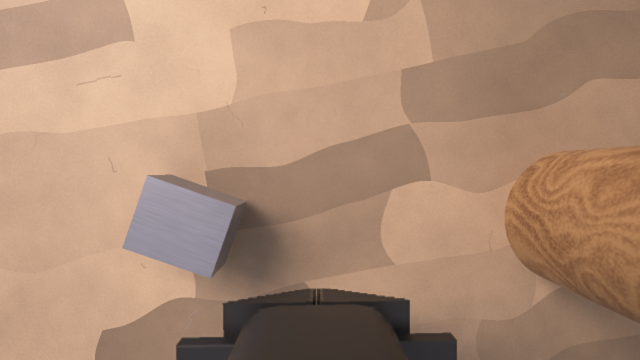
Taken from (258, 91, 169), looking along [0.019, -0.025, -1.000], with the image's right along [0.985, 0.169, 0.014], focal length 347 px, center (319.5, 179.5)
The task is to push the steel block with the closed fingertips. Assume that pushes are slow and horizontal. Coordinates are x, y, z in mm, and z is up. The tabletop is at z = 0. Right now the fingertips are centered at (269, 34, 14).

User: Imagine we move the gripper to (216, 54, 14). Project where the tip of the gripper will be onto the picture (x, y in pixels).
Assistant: (207, 236)

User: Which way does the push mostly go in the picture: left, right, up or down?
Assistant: left

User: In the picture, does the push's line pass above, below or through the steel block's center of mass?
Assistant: Through it

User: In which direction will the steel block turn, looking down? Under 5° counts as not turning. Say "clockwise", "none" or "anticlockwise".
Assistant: none

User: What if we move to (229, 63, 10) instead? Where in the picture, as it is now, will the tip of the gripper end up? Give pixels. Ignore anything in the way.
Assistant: (240, 218)

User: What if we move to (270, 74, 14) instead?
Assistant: (335, 211)

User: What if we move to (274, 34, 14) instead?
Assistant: (327, 300)
